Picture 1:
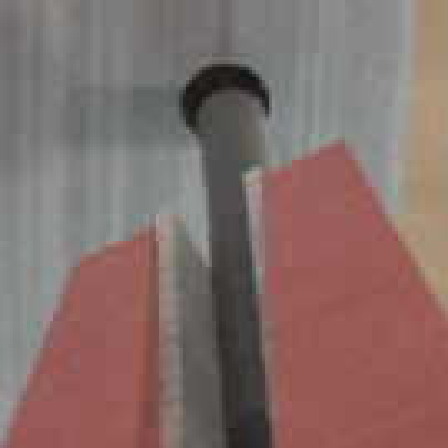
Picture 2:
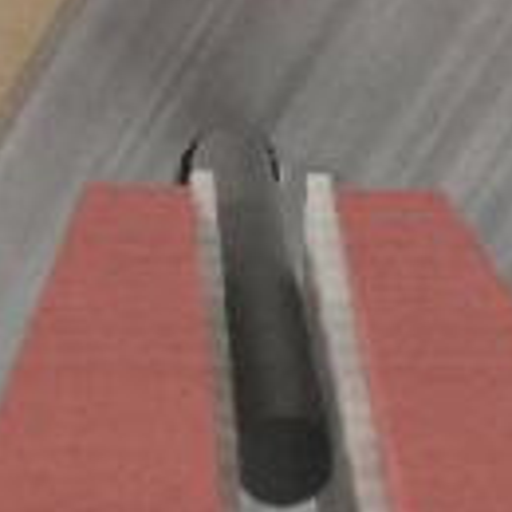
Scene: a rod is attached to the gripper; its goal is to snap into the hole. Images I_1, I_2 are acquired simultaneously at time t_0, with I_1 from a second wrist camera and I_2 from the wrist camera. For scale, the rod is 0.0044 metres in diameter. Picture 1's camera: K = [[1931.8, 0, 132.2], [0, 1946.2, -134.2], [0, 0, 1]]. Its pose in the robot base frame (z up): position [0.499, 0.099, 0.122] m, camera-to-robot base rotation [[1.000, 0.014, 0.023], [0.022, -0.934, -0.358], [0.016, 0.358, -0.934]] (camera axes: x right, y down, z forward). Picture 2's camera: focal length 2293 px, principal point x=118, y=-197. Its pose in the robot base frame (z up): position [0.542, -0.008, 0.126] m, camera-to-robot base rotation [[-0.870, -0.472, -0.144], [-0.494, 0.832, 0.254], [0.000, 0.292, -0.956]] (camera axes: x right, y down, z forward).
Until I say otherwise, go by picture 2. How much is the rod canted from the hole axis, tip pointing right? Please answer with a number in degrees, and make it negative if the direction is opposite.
-2
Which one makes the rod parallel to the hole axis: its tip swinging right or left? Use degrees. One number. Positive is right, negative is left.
2
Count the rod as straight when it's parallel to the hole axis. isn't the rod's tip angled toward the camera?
no
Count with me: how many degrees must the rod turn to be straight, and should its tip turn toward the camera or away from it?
2 degrees, toward the camera.
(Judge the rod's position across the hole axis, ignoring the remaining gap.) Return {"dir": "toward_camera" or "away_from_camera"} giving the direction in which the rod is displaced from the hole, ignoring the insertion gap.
{"dir": "toward_camera"}
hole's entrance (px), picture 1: x=224, y=104
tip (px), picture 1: x=231, y=118
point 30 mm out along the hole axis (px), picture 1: x=260, y=383
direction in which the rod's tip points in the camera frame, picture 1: [-0.01, -0.40, 0.91]
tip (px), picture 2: x=230, y=163
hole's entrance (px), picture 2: x=228, y=178
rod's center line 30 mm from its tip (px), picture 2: x=280, y=443
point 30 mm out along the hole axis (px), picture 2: x=260, y=486
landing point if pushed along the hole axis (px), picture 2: x=230, y=161
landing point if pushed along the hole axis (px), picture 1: x=230, y=116
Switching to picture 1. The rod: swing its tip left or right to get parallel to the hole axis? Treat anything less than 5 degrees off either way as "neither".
neither
